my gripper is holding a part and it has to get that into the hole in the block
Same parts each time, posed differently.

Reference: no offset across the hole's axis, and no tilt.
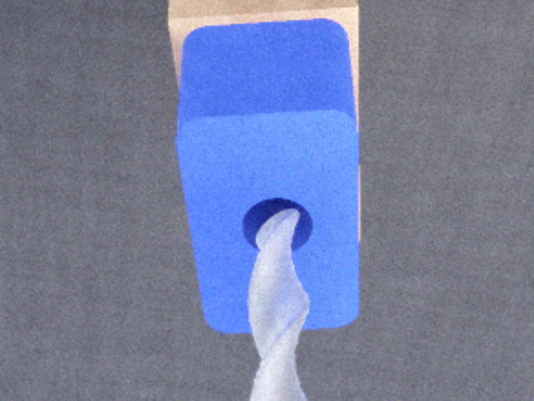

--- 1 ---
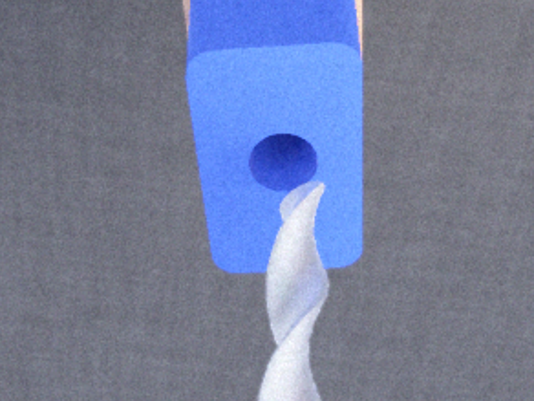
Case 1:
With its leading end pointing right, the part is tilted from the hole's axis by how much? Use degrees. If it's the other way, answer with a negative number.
4
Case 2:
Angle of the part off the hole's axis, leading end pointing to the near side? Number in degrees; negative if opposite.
7
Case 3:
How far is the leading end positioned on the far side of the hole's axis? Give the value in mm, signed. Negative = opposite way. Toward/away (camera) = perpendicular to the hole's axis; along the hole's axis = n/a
-3.0
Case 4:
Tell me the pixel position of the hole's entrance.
[283, 163]
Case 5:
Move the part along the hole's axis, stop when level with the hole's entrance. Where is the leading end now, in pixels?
[299, 147]
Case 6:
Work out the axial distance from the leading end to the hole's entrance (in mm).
13.4 mm

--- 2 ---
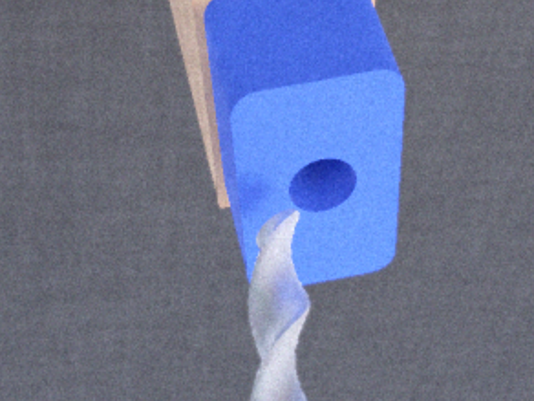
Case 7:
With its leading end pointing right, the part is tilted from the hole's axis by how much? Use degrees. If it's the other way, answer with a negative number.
9
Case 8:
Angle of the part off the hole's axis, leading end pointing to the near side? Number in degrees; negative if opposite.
-8
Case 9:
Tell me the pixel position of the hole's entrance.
[322, 185]
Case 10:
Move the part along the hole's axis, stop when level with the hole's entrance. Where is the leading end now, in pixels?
[268, 195]
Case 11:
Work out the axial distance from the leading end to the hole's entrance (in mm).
7.7 mm

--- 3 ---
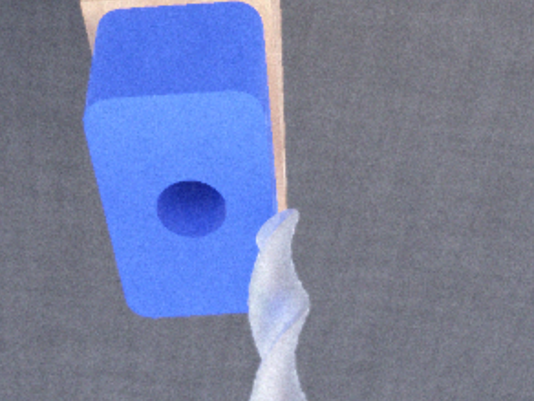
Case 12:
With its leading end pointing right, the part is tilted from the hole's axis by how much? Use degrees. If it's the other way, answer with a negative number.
0
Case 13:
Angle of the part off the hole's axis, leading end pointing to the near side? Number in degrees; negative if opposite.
0
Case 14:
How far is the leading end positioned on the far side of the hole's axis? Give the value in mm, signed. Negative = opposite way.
0.9
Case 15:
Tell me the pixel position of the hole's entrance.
[191, 209]
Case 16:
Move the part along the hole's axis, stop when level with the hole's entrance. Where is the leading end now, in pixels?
[277, 215]
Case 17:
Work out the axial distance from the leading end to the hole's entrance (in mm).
3.0 mm

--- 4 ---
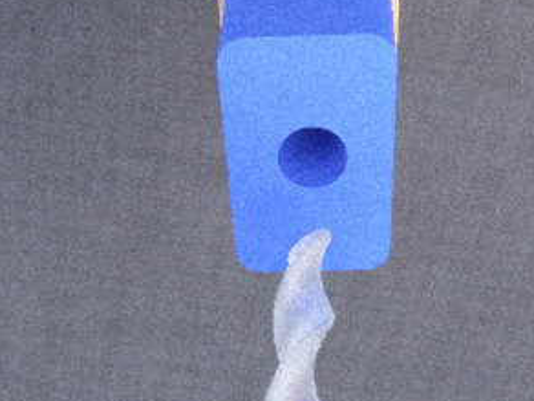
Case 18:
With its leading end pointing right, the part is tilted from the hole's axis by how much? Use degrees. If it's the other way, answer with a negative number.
3
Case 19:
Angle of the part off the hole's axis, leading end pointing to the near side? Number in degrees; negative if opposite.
-3
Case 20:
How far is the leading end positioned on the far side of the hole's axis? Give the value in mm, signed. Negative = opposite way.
10.0
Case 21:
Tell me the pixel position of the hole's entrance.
[312, 158]
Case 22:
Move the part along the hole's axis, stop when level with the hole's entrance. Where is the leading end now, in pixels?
[309, 207]
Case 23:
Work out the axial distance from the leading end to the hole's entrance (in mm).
11.2 mm

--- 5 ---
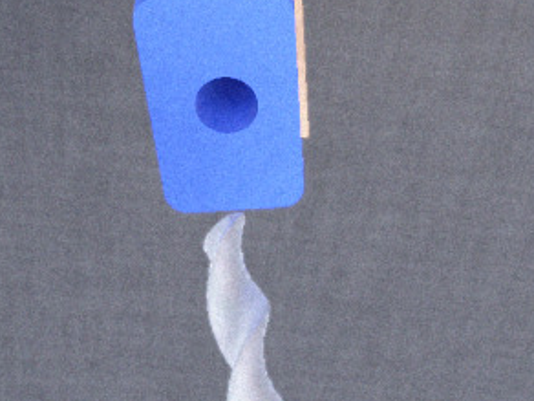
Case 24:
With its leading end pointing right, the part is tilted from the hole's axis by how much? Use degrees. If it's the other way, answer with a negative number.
-8
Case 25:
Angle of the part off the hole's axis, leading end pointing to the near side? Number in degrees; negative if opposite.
-1
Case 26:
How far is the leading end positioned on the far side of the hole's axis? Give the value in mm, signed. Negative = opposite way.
-0.5
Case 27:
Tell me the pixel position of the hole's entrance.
[226, 105]
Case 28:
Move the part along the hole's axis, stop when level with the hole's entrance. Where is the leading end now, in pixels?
[226, 103]
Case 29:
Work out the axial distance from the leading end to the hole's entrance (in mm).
36.5 mm

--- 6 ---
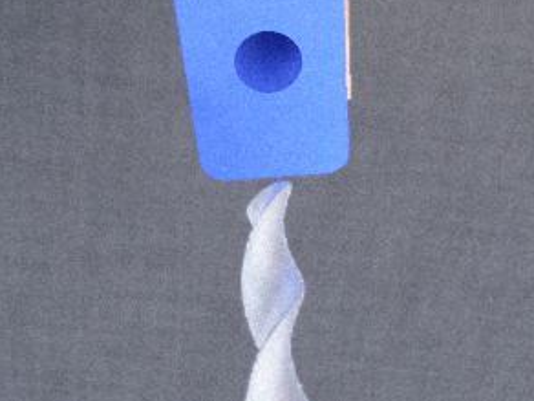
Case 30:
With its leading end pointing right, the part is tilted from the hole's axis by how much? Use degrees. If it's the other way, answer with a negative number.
-1
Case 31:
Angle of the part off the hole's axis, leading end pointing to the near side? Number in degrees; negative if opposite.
6
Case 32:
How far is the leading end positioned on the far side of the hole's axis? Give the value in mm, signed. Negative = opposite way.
5.4
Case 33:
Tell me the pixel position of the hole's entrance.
[268, 62]
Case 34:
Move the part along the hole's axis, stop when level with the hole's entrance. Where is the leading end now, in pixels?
[267, 90]
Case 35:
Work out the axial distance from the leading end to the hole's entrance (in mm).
29.8 mm

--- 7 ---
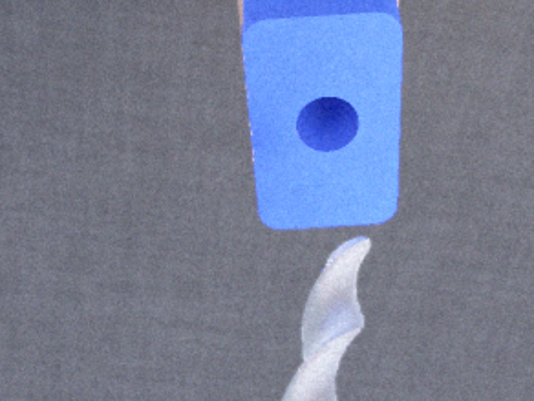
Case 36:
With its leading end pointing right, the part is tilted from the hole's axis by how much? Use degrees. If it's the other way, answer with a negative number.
10
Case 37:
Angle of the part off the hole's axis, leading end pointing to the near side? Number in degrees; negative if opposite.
-7
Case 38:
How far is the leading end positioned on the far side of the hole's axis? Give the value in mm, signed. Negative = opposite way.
1.3
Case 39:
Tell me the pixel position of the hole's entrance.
[327, 124]
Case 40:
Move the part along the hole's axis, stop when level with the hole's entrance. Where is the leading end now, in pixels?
[338, 129]
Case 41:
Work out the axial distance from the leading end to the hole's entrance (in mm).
35.3 mm
